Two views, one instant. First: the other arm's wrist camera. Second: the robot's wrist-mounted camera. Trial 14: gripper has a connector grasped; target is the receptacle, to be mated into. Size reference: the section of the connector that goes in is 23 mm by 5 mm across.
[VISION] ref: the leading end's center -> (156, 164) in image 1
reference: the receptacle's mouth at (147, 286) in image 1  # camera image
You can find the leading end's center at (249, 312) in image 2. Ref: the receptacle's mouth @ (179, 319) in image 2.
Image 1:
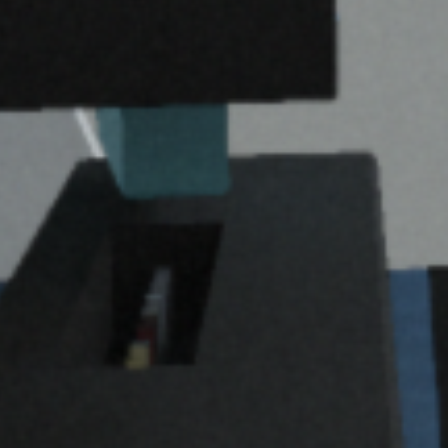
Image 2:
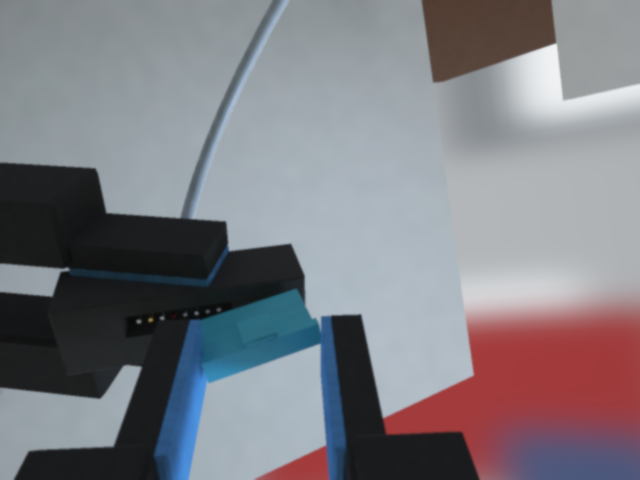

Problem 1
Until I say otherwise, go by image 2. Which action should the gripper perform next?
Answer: Tilt the connector's back end 4° to the left, pivoting on its leading end. Turn it 9° clockwise, as seen from its back end. Move the connector 15.4 mm to the left and 0.6 mm further from the camera. Then guide it straight in.
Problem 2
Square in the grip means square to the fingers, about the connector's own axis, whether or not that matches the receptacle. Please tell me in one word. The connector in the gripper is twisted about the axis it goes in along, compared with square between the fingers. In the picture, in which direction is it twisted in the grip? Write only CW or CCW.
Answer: CCW
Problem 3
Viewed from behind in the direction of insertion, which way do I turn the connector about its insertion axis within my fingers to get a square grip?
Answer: Clockwise
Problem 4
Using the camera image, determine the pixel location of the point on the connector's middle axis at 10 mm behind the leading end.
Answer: (259, 340)
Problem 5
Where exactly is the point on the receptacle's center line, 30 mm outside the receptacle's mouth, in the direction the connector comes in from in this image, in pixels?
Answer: (183, 424)
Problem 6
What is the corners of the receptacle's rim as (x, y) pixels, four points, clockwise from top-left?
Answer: (121, 317), (232, 301), (234, 321), (125, 338)
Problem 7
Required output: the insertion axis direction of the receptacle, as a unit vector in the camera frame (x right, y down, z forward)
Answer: [-0.26, -0.47, 0.85]
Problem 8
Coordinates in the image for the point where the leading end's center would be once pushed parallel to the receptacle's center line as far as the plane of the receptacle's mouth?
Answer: (248, 306)
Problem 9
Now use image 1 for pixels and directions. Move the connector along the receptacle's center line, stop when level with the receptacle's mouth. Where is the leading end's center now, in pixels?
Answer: (157, 207)
